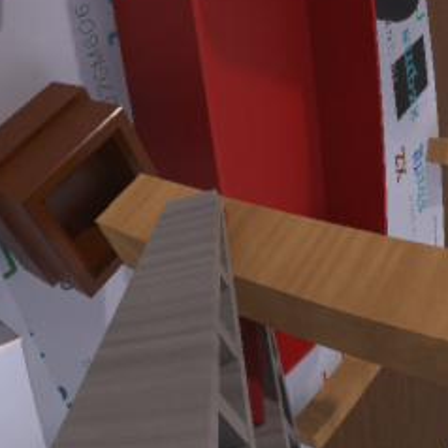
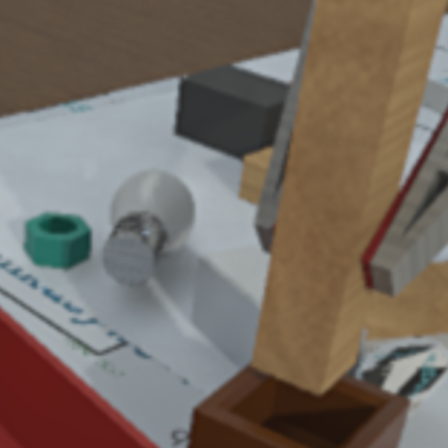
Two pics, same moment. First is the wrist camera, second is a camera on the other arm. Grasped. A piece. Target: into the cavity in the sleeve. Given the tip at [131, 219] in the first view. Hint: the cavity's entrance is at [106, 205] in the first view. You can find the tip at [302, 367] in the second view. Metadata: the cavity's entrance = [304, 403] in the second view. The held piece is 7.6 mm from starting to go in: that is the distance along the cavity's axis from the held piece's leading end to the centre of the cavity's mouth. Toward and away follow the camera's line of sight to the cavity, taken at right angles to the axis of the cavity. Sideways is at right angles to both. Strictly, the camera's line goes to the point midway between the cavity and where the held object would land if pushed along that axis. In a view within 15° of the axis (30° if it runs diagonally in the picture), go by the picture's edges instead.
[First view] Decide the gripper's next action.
It's lined up and straight, so push it straight in.

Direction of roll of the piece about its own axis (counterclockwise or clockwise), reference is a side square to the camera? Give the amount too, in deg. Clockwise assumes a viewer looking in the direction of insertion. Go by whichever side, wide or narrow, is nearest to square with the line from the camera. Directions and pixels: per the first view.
clockwise, 29°
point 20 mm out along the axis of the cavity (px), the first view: [166, 227]
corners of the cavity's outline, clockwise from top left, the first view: [47, 203], [117, 136], [156, 205], [96, 271]
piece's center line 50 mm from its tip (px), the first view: [322, 284]
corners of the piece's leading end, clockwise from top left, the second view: [255, 369], [288, 342], [348, 366], [317, 395]
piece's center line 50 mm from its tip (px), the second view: [356, 120]
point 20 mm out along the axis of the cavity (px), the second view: [323, 317]
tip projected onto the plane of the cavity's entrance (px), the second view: [295, 399]
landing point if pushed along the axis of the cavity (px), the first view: [109, 211]
